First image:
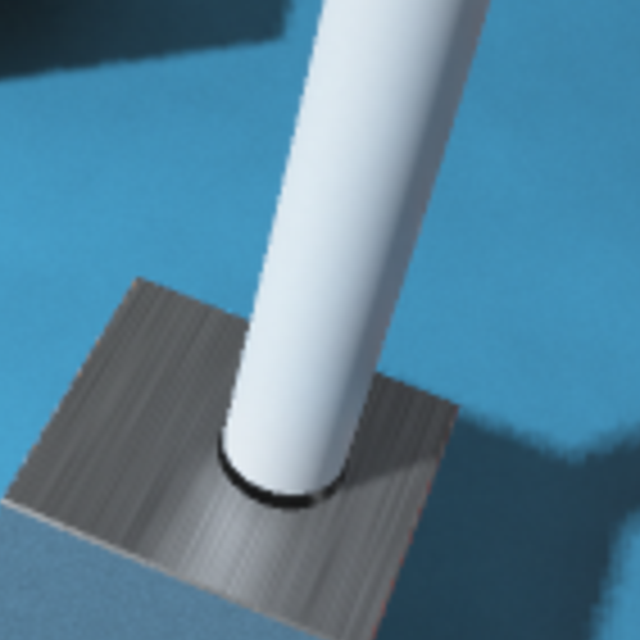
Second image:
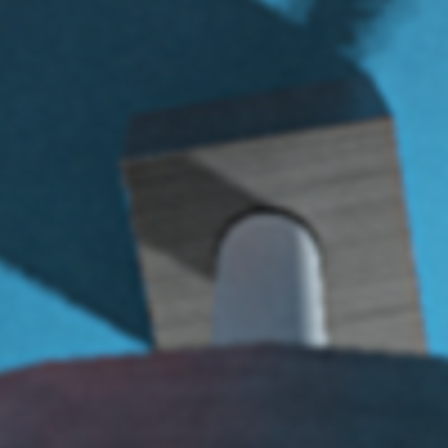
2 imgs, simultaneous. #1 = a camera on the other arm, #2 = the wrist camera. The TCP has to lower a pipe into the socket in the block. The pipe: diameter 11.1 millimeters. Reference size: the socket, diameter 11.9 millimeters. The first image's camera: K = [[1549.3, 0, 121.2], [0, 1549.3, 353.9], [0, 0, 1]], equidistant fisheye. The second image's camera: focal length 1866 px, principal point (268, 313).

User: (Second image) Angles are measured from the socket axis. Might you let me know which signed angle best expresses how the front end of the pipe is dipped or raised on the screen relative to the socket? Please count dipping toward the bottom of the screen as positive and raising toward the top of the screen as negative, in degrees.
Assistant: -2°
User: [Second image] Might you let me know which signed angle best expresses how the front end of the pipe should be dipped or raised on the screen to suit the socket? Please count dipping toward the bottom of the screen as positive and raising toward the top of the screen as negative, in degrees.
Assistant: +2°
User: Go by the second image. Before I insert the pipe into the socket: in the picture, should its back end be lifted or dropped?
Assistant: Lifted
